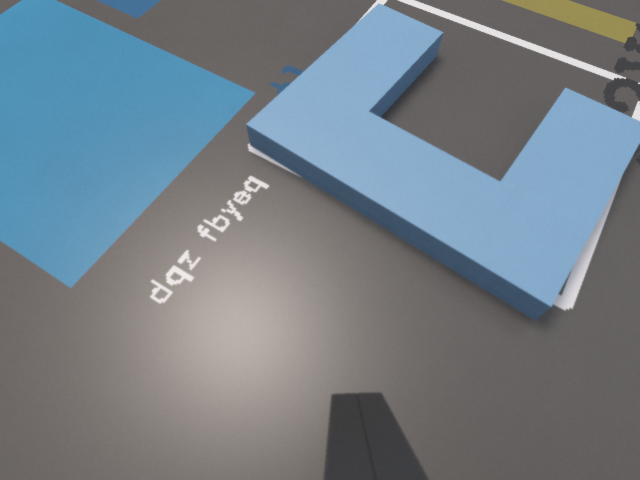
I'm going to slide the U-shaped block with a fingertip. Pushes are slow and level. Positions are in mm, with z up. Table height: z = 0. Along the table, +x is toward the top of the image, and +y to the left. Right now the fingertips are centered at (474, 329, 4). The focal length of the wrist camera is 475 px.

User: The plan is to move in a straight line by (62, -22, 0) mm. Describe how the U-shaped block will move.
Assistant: It slides along with almost no turn.

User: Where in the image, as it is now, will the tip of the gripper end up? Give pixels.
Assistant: (419, 192)

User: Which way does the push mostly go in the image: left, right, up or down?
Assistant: up

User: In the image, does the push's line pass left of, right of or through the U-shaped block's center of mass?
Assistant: Through it
